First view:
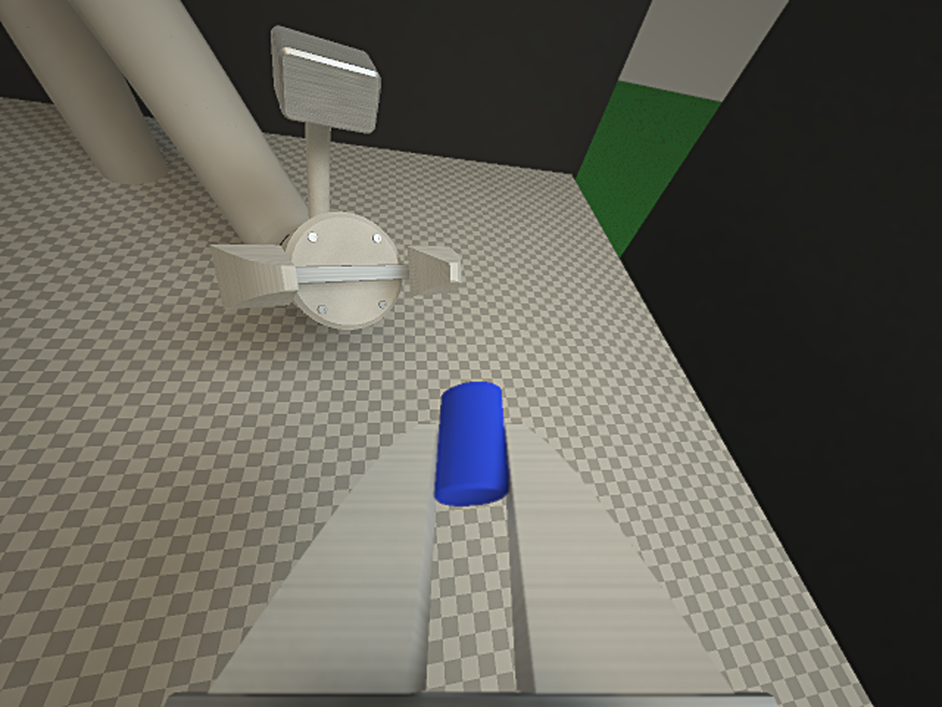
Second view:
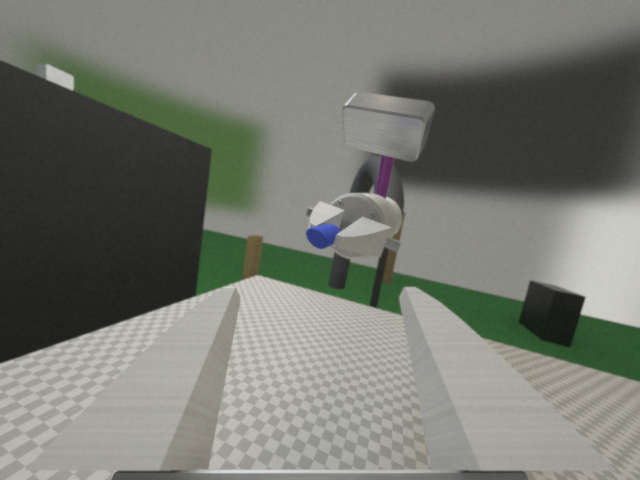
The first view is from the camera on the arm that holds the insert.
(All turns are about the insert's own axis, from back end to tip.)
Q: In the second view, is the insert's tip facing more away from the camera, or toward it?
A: Toward
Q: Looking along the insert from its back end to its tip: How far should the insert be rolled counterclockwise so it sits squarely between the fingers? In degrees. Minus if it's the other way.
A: -18
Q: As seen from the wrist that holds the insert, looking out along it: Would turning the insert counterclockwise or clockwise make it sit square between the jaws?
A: Clockwise
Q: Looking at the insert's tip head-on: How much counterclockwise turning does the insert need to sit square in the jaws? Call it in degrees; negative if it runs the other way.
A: 18
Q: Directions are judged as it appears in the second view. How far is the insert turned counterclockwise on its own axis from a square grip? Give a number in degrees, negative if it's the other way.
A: -18
